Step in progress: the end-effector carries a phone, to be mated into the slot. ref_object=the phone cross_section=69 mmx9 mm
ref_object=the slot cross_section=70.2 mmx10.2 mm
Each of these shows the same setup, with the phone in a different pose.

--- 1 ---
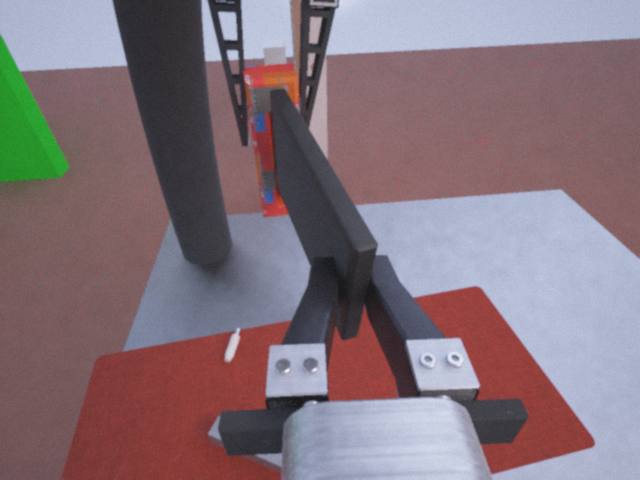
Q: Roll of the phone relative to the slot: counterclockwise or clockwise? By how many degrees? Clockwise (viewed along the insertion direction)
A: 0 degrees
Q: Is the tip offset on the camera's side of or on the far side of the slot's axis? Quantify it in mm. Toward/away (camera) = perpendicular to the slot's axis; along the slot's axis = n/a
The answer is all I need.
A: 18 mm to the camera's side
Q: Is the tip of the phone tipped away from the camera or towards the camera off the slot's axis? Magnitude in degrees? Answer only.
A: 7 degrees towards
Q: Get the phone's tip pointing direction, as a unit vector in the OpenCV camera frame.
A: [-0.33, -0.71, 0.62]

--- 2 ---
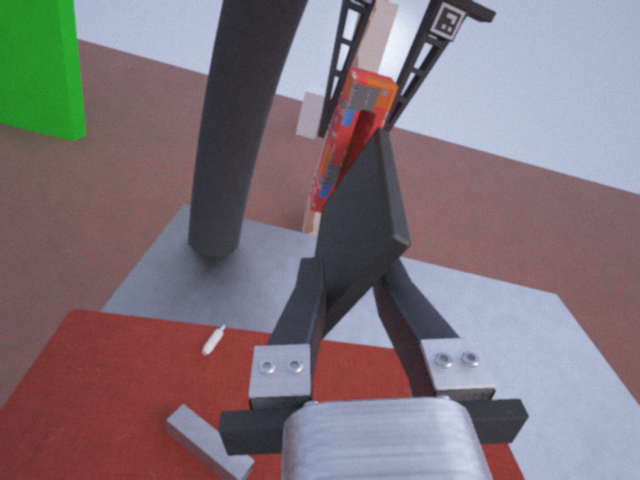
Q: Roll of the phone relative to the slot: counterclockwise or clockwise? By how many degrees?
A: 15 degrees clockwise
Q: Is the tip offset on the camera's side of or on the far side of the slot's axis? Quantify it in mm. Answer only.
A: 4 mm to the far side
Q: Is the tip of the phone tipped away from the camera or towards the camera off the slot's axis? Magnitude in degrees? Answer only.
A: 3 degrees away
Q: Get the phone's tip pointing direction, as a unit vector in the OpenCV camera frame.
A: [0.08, -0.58, 0.81]

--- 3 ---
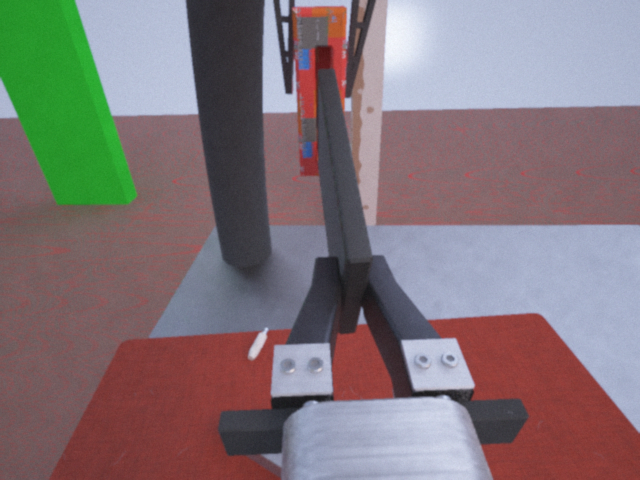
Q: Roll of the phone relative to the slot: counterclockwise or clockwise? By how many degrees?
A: 0 degrees
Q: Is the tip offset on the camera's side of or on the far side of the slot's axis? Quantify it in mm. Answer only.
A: 4 mm to the far side
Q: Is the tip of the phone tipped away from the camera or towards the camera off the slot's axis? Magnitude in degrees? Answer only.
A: 20 degrees towards
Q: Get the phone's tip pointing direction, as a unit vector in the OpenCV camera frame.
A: [-0.09, -0.82, 0.57]
